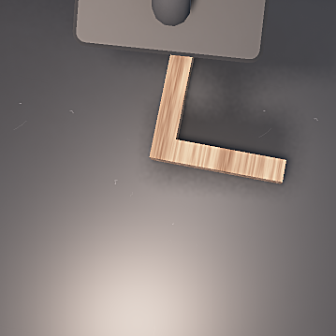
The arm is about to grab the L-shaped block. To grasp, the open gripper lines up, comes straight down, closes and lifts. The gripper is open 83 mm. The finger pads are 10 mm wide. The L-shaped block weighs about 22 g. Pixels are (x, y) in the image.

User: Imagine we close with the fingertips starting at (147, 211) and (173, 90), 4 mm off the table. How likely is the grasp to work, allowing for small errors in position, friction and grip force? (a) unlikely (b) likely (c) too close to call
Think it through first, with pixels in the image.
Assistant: Way in: a finger hits the L-shaped block at (178, 83).
Answer: a
